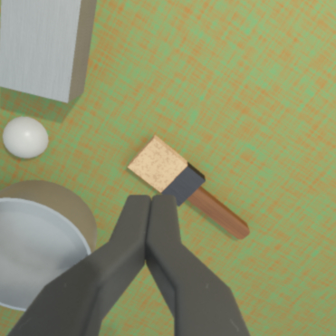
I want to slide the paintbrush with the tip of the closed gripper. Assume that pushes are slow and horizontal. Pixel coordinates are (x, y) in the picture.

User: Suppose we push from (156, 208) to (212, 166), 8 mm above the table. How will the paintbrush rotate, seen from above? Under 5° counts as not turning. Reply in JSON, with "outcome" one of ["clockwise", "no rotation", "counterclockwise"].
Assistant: {"outcome": "clockwise"}
